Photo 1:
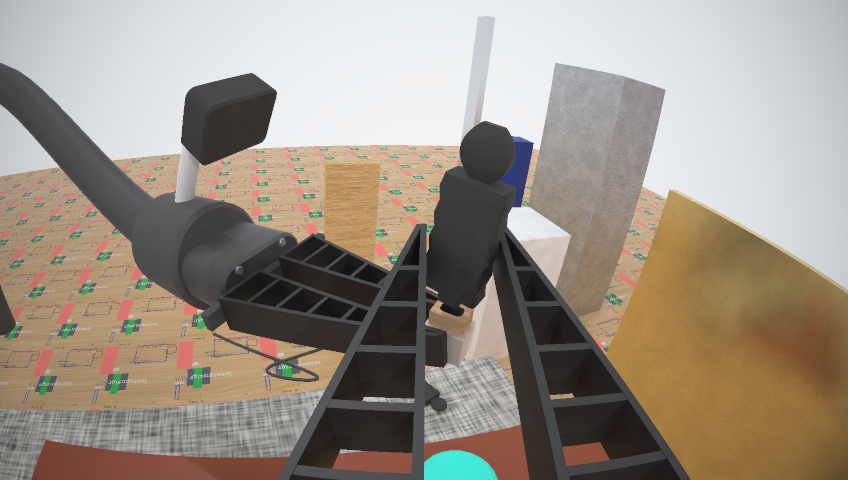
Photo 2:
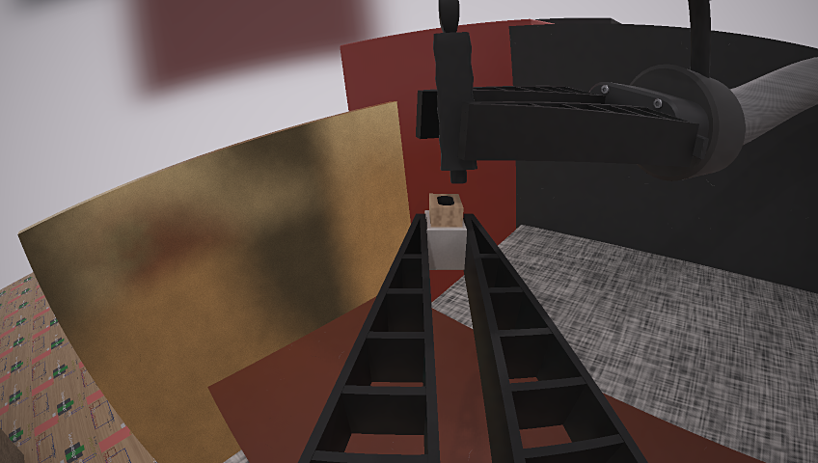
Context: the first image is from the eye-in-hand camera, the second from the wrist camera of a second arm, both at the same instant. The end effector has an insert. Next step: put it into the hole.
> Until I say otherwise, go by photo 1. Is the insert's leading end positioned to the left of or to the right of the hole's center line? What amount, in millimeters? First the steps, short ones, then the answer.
Tip at (449, 300), hole at (452, 309)
Gap along the axis ≈ 7.6 mm
Pushed straight in, it lands at (446, 315)
Its miss has a component of 4.4 px to the left
Scale that way ≈ 2.5 px/mm
Offset = 4.4 / 2.5 = 1.8 mm
Answer: Left, 1.8 mm
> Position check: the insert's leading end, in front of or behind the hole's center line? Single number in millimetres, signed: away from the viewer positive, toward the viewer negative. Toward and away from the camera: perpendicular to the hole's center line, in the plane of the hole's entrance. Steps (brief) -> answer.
Photo 1: tip at (449, 300), hole at (452, 309)
Photo 2: tip at (458, 180), hole at (445, 200)
Let g be the gap along the axis, d the offset away from photo 1's camera, and s the offset to the right in photo 1
s ≈ -1.8 mm
In photo 1 it looks 3.1 mm out along the axis: 0.75 g + 0.66 d = 3.1
In photo 2 it looks 7.2 mm out along the axis: 0.94 g - 0.15 d + 0.31 s = 7.2
Solving: g = 7.6 mm, d = -4.0 mm
Answer: -4.0
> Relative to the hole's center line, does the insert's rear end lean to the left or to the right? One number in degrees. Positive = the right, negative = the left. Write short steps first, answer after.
Tip at (449, 300)
50 mm back along its center line: (480, 181)
If it were straight, that would be at (464, 180)
The difference has a component of 16.0 px to the right
At about 3.11 px/mm, that's 16.0 / 3.11 = 5.1 mm
Its rear end leans asin(5.1 / 50) = 6° that way, so its tip points to the left
Answer: 6
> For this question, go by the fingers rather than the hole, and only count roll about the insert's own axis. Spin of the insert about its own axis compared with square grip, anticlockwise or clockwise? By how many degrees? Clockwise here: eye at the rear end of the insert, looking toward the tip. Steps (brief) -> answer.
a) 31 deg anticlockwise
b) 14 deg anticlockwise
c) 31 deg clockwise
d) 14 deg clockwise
Across its tip, its midline runs from (438, 295) to (459, 306)
Square in the fingers, that would run from (437, 299) to (460, 302)
So it's rolled about 31° clockwise
Answer: c
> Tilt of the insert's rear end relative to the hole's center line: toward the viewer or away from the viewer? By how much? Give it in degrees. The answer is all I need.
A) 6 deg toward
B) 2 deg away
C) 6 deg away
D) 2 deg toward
B
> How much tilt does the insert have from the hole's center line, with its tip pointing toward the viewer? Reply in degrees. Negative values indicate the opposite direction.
2
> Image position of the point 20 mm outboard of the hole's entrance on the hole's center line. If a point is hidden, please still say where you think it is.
(458, 269)
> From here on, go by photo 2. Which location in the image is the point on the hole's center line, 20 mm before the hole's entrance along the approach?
(447, 146)
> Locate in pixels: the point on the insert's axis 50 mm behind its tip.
(450, 38)
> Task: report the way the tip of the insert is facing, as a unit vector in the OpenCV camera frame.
[0.07, 0.94, 0.33]
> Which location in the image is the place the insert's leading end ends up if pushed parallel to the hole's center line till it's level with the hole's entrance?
(457, 200)
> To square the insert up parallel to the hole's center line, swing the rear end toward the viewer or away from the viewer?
Toward
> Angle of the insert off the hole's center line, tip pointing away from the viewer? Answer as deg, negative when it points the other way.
-4
